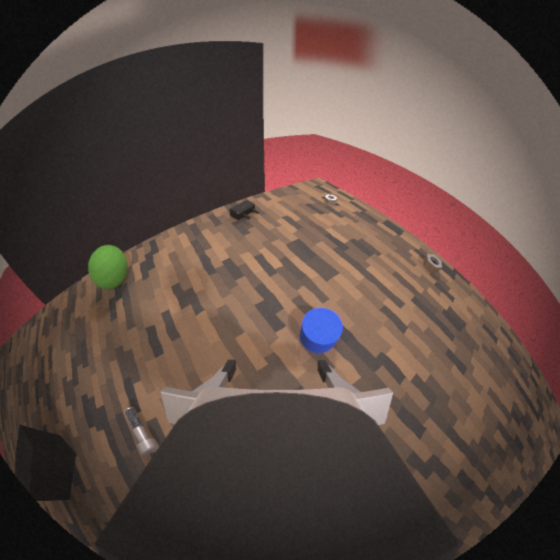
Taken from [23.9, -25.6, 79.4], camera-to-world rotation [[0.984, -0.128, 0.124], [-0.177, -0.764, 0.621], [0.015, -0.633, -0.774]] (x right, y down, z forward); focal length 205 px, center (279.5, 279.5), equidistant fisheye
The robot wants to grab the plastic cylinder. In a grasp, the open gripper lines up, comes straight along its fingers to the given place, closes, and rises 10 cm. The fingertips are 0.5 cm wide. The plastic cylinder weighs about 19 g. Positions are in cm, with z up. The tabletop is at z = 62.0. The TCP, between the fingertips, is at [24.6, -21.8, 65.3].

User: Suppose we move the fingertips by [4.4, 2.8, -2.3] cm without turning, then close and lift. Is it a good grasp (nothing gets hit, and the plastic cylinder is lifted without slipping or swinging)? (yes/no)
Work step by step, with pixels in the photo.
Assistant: Open fingertips: [288, 333] and [350, 332]
Their height above the table: 1.0 cm
Way in: clear.
The fingers overlap it by 1.7 cm from their tips.
Width at the pads: 3.4 cm
Once gripped, the pads press on it head-on.
Weight: about 19 g
Center of mass: [320, 330]
The pads can hold that.
Answer: yes
